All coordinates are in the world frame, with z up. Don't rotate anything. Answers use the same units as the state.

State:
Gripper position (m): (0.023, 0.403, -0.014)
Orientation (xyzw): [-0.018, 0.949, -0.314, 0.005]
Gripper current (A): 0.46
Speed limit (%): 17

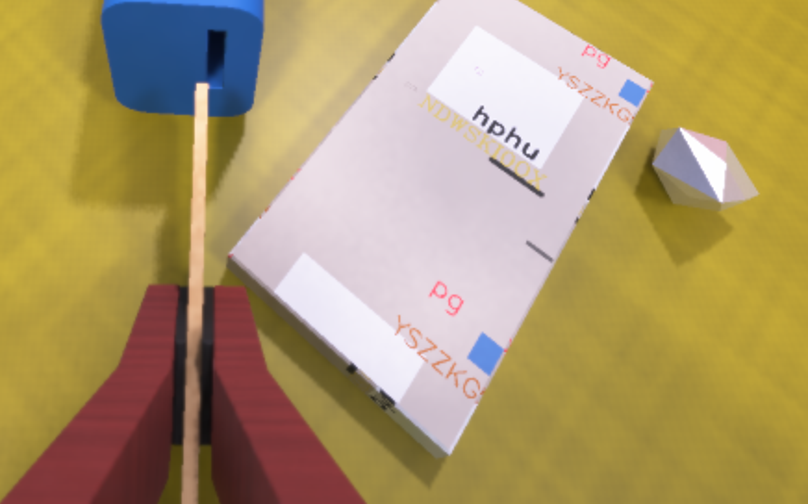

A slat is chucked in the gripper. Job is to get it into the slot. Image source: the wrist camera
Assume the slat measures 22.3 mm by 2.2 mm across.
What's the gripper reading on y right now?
0.403
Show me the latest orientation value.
[-0.018, 0.949, -0.314, 0.005]
